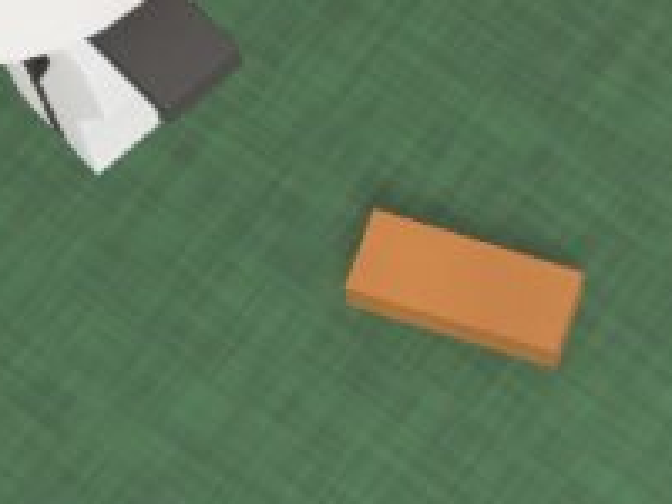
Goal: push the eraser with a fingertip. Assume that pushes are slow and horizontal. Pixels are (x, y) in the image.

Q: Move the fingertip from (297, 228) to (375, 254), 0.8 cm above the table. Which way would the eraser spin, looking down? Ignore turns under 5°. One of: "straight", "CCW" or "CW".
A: straight
